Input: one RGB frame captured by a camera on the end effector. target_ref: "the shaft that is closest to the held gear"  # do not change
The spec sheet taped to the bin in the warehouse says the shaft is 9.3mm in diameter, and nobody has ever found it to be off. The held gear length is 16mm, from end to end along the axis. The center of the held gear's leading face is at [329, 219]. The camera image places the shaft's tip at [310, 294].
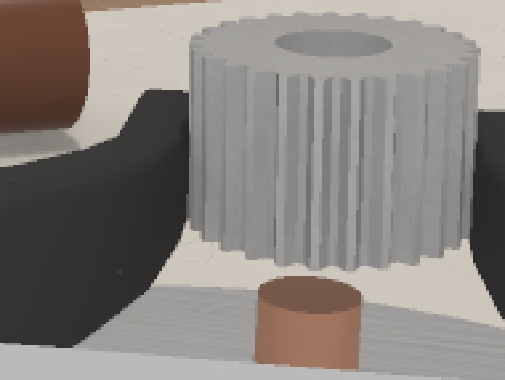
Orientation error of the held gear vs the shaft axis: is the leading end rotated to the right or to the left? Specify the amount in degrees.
2° right
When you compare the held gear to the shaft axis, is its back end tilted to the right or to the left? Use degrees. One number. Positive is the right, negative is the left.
-2
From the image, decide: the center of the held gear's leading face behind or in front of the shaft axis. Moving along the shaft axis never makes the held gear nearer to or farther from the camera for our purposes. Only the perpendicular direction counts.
in front
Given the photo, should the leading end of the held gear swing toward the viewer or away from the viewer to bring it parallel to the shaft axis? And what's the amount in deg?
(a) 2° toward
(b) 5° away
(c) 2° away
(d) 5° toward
a
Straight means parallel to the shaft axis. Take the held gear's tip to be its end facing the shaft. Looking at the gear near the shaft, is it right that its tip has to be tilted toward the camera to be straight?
Yes
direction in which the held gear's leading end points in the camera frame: [-0.01, 0.98, 0.21]
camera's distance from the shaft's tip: 14.3 cm
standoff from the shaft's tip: 8 mm
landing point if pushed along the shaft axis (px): [324, 304]
